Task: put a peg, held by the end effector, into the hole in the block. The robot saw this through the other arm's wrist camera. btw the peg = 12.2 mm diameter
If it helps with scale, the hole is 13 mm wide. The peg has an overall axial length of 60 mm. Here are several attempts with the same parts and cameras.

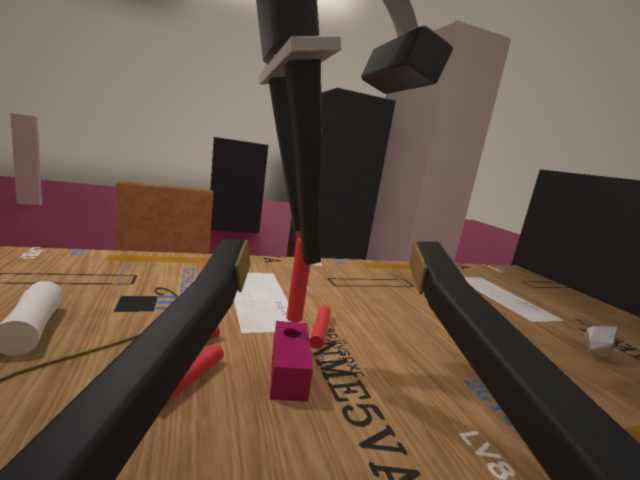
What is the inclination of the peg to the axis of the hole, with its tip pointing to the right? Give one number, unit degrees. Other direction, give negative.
0
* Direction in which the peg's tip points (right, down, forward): [-0.15, 0.96, 0.25]

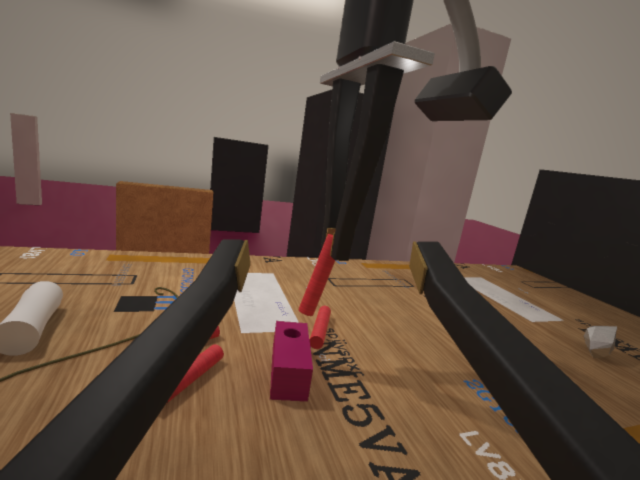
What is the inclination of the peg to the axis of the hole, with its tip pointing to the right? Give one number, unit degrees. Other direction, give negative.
-13
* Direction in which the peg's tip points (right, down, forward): [-0.36, 0.92, 0.17]

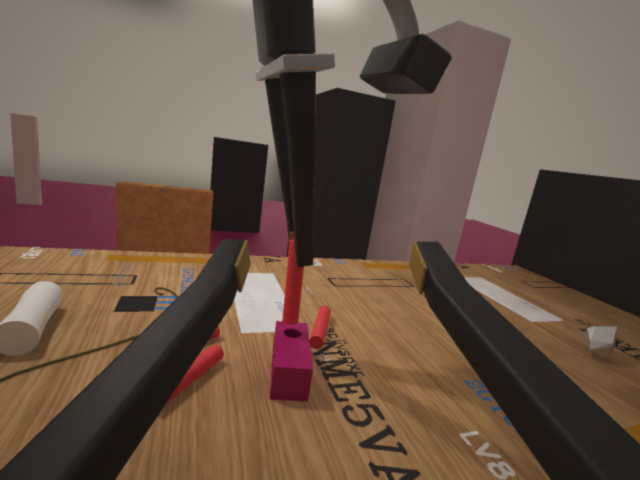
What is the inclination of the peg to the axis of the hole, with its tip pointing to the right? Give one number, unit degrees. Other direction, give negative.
2
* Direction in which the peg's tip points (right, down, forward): [-0.10, 0.99, 0.12]

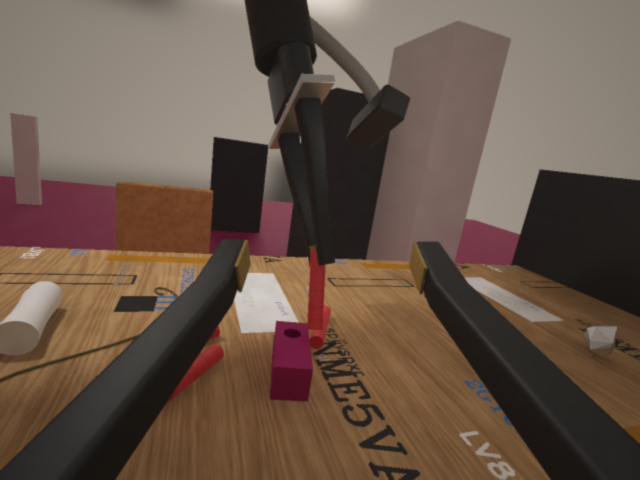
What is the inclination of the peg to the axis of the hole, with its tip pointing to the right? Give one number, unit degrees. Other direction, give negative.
6
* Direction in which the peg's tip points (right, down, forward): [-0.04, 0.98, -0.17]

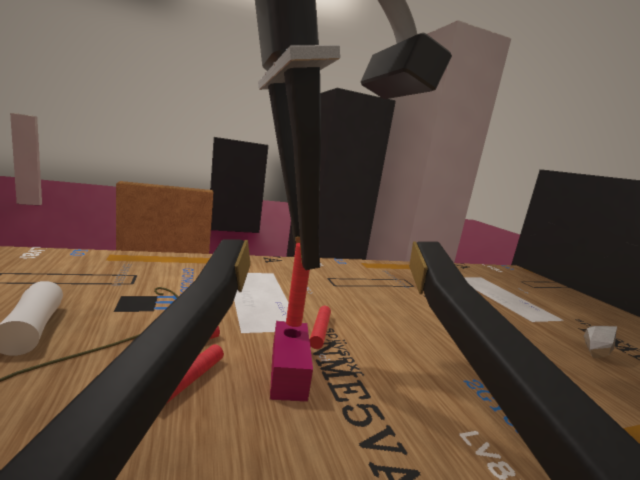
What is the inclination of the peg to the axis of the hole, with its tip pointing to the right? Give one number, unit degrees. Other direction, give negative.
0
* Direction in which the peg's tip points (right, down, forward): [-0.14, 0.96, 0.25]

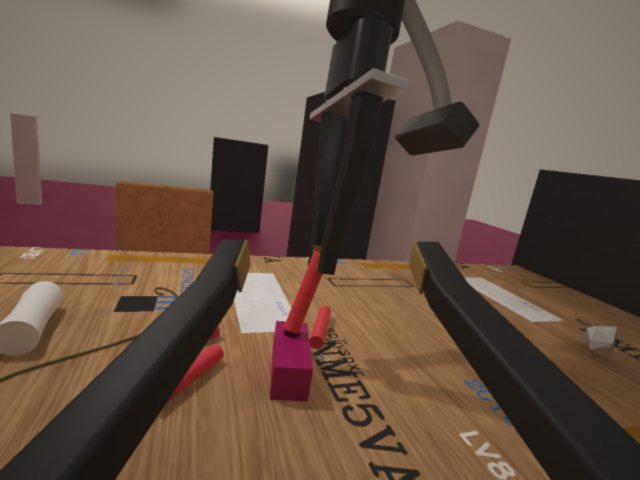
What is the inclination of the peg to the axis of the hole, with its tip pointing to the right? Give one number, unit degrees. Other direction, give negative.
-14
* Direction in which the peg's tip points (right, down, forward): [-0.38, 0.93, -0.01]

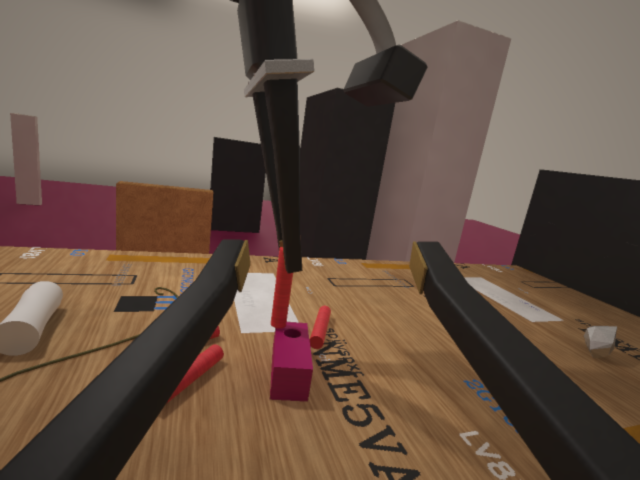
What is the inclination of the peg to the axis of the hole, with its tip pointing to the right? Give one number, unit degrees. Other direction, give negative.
0
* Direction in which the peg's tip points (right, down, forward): [-0.14, 0.96, 0.25]

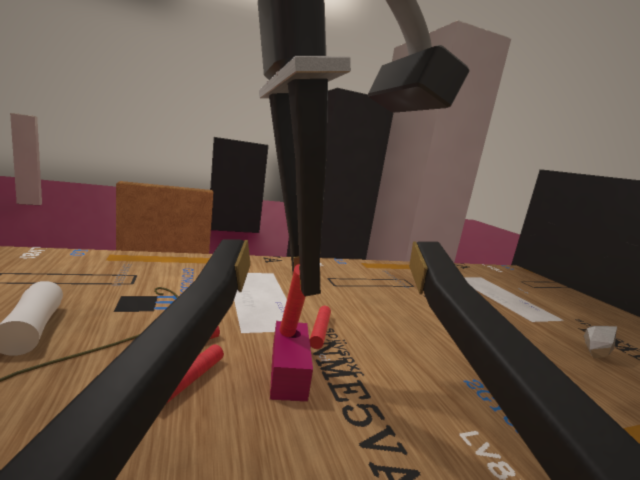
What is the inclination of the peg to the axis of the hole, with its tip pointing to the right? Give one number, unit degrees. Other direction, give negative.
-5
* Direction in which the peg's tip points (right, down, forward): [-0.23, 0.79, 0.57]
